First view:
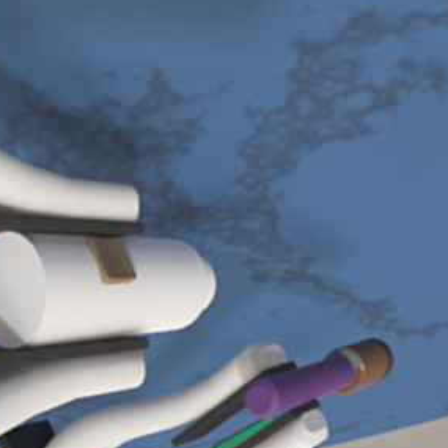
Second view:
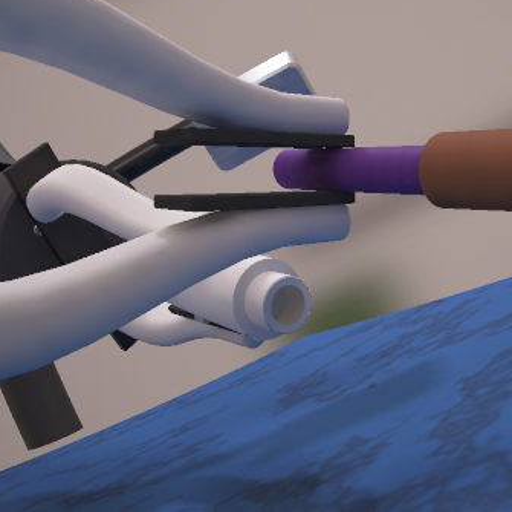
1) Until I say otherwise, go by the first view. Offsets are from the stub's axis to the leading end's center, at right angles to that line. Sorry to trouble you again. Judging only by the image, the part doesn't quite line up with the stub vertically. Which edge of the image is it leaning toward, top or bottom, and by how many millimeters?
Top, 29 mm
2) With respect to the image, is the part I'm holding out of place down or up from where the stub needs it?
up
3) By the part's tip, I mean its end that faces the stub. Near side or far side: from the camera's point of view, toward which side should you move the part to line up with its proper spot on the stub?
Near side
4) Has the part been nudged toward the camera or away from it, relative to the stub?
Away from it
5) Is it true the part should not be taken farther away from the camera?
Yes
